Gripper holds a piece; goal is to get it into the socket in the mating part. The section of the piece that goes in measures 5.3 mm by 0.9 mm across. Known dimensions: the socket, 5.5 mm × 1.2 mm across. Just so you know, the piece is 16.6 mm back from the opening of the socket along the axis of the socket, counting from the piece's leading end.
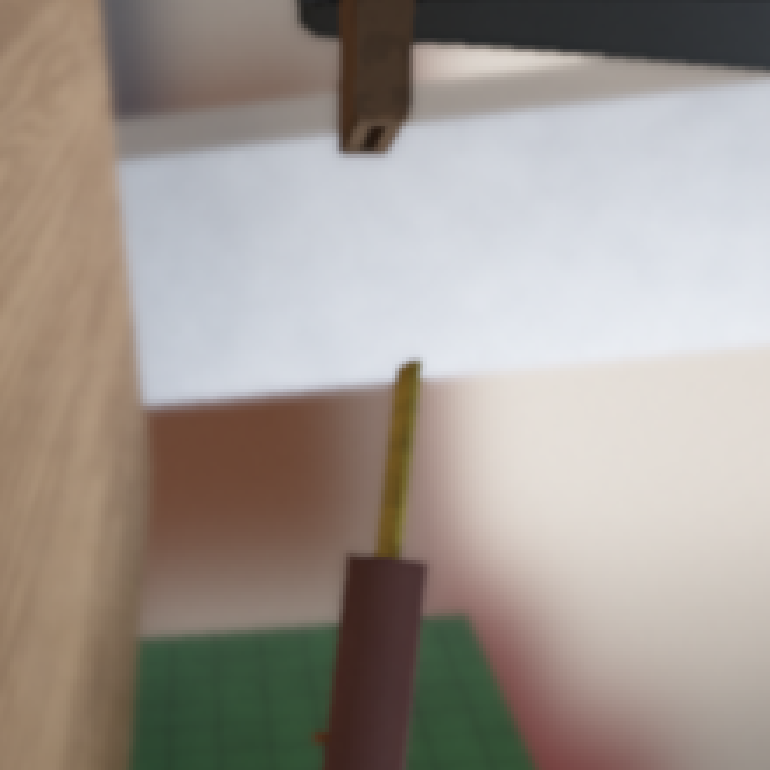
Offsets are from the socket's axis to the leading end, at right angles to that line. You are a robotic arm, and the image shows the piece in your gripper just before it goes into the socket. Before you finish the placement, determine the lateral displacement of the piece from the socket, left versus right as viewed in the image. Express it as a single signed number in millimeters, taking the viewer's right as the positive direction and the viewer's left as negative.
+3.0 mm

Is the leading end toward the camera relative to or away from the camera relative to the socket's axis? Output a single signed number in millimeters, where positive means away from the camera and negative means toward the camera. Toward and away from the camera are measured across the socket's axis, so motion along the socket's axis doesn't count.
2.1

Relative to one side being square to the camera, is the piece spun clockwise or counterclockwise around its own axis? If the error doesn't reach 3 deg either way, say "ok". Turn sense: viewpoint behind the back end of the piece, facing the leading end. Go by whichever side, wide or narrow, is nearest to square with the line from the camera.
Clockwise

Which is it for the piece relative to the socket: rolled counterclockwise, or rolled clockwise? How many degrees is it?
Clockwise, 2 deg
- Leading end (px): (409, 363)
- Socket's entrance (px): (372, 138)
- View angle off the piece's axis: 80 deg
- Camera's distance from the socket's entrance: 10.8 cm
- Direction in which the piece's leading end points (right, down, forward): [0.12, -0.99, 0.04]
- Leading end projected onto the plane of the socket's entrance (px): (413, 146)
